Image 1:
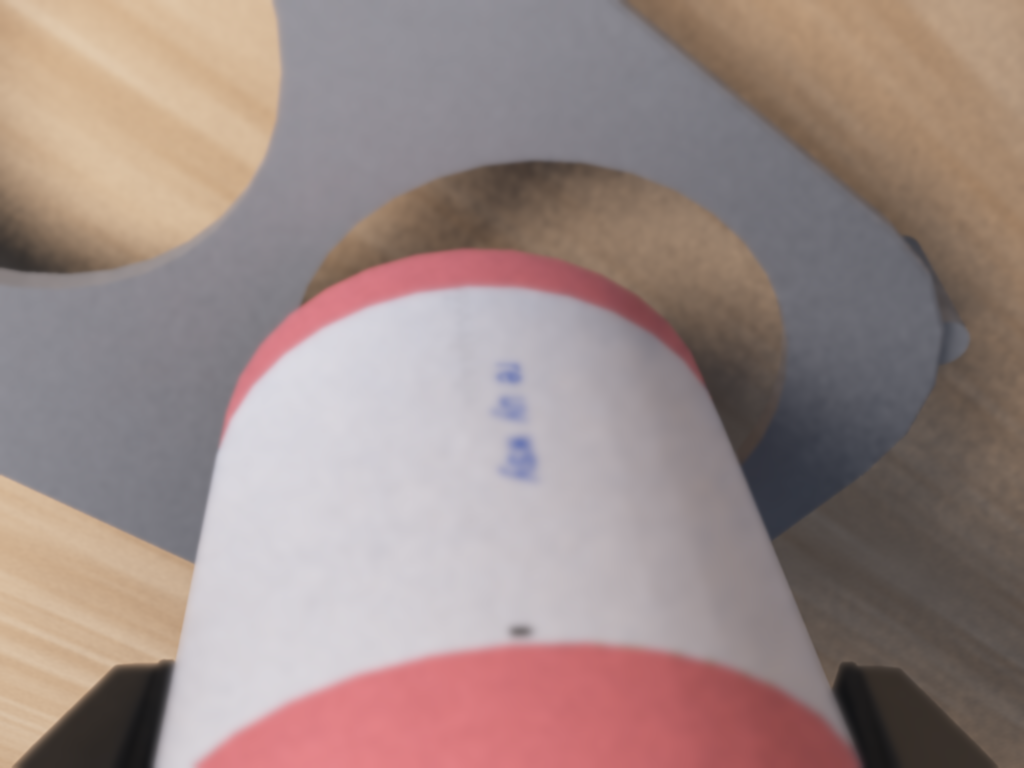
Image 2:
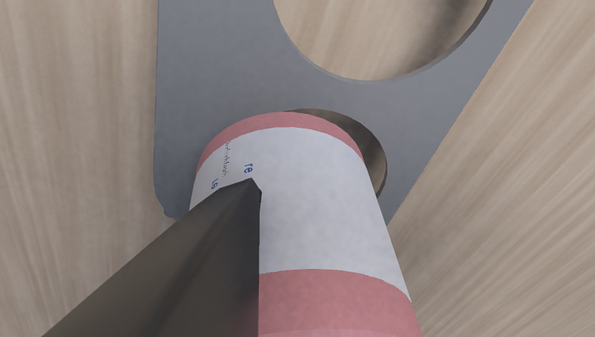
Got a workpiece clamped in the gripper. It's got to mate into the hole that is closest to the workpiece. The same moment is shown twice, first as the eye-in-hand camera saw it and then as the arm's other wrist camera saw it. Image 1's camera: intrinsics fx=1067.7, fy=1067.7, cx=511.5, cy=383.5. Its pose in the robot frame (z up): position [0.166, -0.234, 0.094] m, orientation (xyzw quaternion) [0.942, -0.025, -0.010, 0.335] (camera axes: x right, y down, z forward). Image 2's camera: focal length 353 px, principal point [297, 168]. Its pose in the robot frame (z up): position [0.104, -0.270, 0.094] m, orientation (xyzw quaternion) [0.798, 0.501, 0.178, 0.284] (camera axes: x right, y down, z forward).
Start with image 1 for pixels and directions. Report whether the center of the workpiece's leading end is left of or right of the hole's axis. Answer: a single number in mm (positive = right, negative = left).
-6

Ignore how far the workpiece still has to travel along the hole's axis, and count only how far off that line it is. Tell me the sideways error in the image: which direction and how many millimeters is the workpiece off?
Left, 6 mm

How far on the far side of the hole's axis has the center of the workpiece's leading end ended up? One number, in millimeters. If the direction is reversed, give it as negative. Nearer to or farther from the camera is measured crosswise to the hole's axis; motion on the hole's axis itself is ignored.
+5

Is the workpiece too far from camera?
Yes

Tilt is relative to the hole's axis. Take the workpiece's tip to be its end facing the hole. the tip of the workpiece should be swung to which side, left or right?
right

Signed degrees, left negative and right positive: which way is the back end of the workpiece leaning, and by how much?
+5°

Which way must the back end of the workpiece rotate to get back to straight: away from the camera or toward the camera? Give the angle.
Away from the camera, 3°

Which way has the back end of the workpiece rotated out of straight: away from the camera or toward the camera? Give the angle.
Toward the camera, 3°
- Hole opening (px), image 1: [538, 383]
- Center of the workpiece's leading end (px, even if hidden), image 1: [470, 449]
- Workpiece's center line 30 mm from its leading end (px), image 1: [497, 722]
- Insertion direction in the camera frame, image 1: [0.00, -0.63, 0.78]
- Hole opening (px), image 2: [307, 178]
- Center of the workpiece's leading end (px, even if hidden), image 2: [281, 176]
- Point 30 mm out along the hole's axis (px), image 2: [309, 268]
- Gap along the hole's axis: 4 mm
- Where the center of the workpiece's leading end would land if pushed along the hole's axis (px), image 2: [282, 168]
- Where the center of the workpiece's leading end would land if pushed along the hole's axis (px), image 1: [471, 424]
